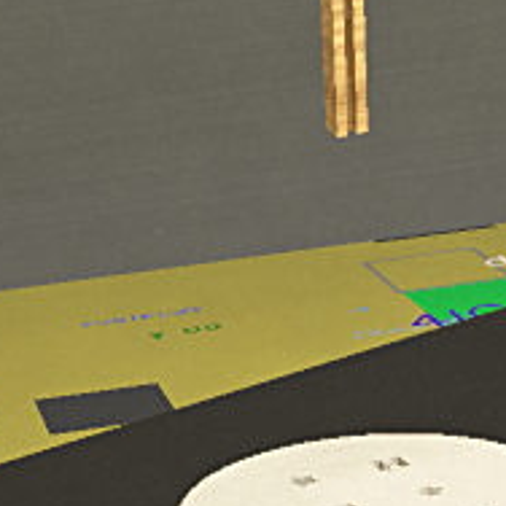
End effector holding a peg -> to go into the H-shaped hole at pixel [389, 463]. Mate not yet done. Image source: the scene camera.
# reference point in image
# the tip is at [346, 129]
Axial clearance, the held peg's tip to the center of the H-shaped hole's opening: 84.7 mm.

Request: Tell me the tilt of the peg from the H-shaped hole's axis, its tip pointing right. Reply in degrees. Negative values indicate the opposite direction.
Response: -2

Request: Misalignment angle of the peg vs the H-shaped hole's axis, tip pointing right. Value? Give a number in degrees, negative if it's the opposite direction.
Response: -2
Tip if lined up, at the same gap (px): [367, 133]
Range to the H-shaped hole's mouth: 58.6 cm
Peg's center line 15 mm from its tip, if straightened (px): [342, 68]

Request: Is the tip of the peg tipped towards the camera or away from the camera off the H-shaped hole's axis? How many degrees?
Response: 11 deg away

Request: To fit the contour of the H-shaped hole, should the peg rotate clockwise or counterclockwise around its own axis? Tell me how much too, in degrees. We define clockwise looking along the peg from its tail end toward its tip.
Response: Hard to tell from this view: somewhere between 17 deg clockwise and 23 deg counterclockwise. I'd look again from closer, or from another side.
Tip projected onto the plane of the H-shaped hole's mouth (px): [369, 455]

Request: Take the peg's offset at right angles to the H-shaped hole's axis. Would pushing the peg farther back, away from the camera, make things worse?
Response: Yes
